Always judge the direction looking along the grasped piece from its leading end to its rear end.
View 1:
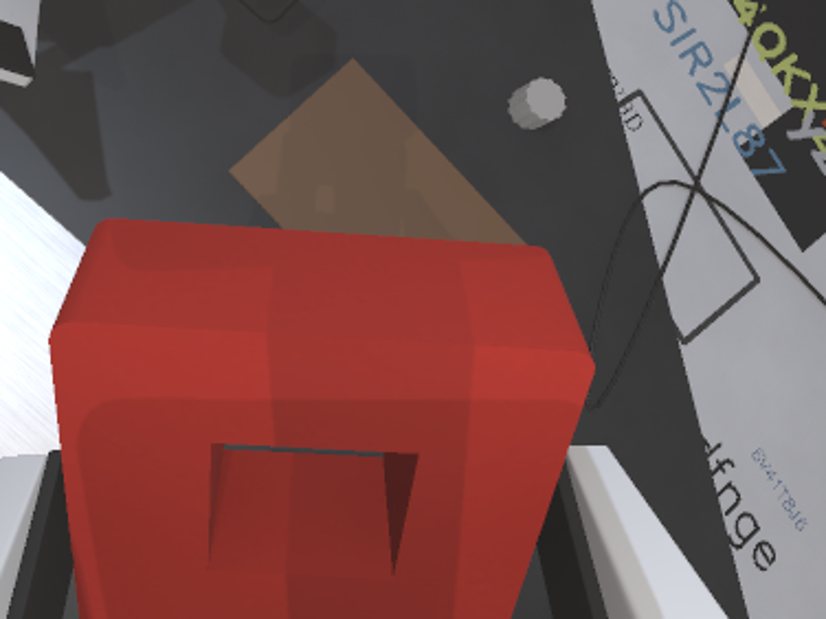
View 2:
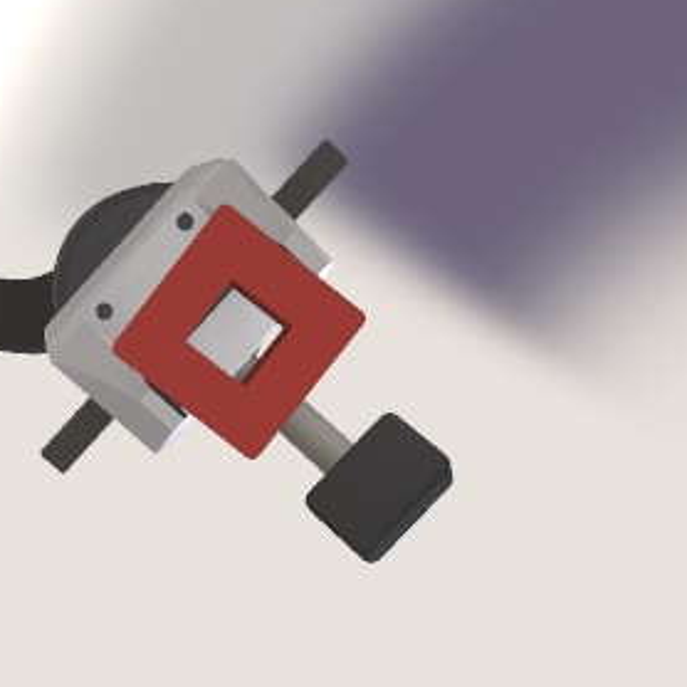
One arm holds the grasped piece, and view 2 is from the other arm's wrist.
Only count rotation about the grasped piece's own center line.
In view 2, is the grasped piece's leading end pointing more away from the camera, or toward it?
toward
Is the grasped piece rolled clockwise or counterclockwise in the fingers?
counterclockwise
